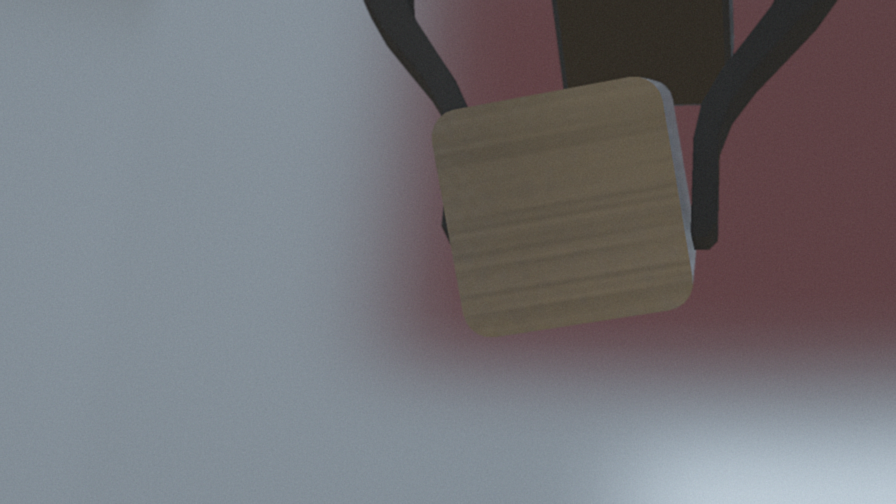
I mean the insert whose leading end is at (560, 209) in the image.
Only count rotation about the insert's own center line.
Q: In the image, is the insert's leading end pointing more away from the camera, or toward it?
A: toward
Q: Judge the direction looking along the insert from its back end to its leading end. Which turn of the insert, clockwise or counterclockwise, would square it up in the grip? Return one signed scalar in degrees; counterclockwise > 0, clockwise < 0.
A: 9
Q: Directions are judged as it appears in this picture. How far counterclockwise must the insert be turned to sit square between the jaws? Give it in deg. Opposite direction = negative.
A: -9
